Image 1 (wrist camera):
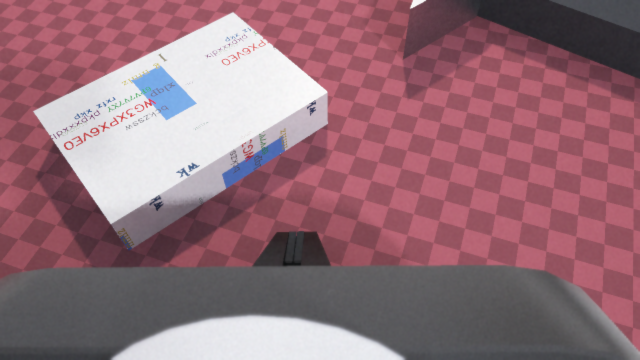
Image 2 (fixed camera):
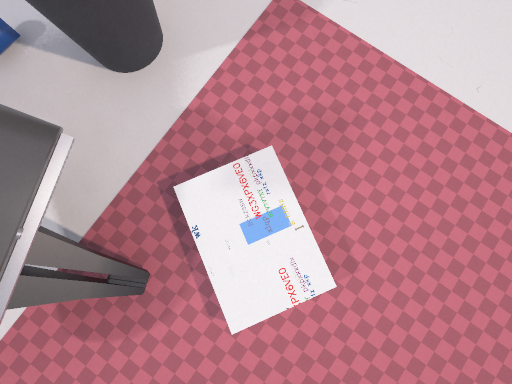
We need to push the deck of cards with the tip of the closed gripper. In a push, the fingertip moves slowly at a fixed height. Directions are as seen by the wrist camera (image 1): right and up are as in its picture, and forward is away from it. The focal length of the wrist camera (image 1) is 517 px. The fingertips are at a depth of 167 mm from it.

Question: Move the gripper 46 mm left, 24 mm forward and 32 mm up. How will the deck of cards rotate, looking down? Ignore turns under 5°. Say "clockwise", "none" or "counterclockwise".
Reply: clockwise

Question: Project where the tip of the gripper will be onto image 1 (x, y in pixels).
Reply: [175, 143]

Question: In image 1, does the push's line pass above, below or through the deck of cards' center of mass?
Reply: Below it

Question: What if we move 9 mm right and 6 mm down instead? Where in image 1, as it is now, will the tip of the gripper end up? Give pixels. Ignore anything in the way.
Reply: [324, 256]

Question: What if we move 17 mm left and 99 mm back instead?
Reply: [133, 325]
